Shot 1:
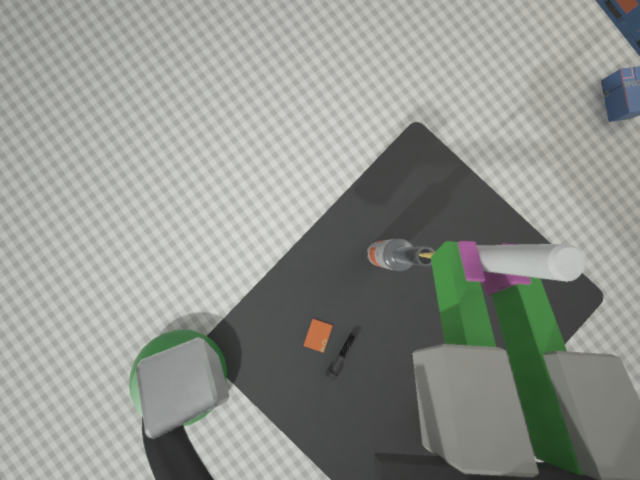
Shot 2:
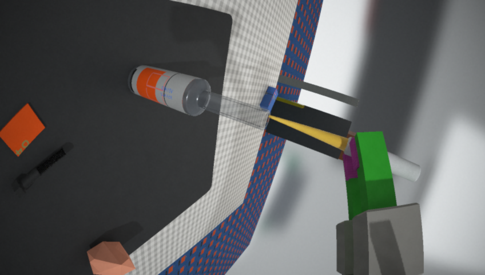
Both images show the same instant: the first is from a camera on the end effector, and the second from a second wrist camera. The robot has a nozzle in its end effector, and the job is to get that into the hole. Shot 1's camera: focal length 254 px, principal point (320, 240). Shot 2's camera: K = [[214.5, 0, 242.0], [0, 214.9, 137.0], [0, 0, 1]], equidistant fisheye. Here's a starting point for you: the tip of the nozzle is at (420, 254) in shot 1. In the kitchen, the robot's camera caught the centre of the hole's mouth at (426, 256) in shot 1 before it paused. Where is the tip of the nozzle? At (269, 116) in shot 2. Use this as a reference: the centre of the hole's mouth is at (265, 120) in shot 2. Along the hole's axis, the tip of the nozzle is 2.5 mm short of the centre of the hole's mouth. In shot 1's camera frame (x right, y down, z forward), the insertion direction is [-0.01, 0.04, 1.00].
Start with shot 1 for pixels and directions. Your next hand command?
Move the nozzle 5 mm away from the viewer. Then guide it straight in.
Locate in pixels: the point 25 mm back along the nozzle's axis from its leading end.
(439, 255)
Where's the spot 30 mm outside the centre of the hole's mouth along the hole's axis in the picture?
(449, 257)
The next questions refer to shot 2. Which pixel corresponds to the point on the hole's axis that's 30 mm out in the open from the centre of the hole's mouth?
(310, 136)
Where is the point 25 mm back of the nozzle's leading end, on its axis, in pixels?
(308, 130)
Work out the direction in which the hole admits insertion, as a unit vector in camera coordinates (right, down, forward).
[-0.86, -0.34, 0.38]
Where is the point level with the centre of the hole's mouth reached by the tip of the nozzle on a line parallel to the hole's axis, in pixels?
(265, 114)
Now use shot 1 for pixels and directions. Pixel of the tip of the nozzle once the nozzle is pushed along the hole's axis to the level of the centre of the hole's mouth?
(418, 254)
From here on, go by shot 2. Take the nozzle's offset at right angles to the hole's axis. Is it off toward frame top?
Yes
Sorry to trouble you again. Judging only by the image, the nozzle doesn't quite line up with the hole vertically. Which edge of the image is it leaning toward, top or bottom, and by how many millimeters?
Top, 3 mm
